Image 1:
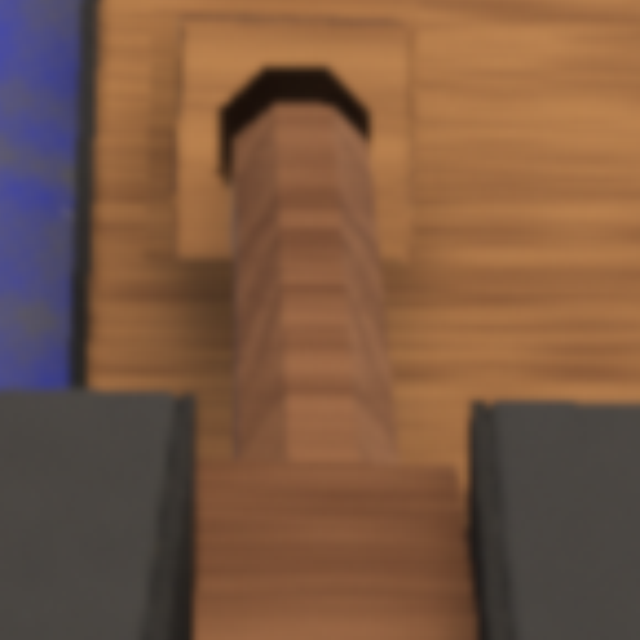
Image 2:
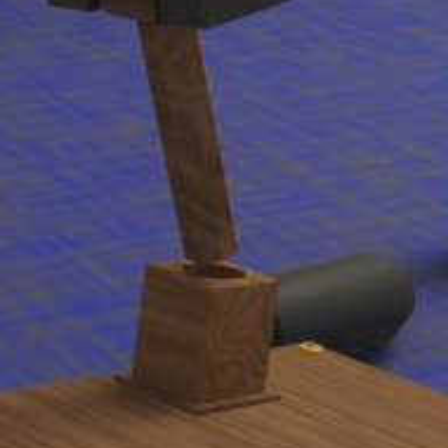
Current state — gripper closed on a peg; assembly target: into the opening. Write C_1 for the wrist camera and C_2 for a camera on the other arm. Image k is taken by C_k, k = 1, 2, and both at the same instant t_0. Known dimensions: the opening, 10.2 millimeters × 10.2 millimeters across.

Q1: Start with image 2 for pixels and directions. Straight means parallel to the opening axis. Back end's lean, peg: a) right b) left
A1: b
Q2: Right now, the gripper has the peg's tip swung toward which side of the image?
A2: Right
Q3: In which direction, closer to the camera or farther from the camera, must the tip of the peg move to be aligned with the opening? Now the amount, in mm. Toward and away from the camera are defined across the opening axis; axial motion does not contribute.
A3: 1.1 mm farther
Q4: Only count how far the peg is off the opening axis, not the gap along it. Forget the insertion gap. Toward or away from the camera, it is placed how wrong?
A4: Too much toward the camera
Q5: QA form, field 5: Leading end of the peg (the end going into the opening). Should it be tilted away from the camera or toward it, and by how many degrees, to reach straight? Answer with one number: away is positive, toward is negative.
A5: -17.2°
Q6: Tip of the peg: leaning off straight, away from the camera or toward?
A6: Away
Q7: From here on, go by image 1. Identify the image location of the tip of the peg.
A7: (300, 165)
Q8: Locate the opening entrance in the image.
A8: (294, 143)
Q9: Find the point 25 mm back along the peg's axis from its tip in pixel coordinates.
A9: (310, 371)
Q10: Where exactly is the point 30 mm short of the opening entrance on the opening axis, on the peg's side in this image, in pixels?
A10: (316, 182)
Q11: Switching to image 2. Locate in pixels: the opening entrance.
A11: (213, 270)
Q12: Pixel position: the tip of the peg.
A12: (212, 250)
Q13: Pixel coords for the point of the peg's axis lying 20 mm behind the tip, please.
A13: (190, 142)
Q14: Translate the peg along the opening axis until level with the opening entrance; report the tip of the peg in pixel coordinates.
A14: (209, 271)
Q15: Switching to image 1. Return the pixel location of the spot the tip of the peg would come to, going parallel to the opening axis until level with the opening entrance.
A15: (298, 161)
